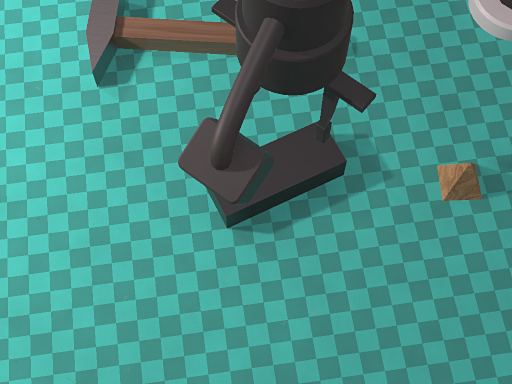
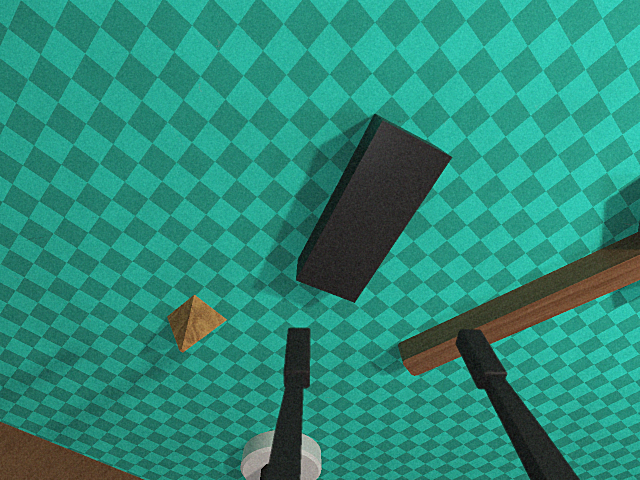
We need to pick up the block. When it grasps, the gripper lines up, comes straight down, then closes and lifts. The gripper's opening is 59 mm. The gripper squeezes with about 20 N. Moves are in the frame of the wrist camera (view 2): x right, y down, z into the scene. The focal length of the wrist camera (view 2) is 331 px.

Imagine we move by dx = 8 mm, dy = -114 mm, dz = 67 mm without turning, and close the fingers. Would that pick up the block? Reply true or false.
false

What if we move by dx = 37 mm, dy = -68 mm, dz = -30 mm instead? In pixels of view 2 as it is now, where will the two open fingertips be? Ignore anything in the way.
(426, 142) and (612, 147)

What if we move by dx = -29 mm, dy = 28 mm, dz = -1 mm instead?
(236, 407) and (385, 408)

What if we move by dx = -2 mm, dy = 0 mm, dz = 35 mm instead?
(309, 315) and (425, 316)

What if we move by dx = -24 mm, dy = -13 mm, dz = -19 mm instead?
(239, 314) and (411, 316)
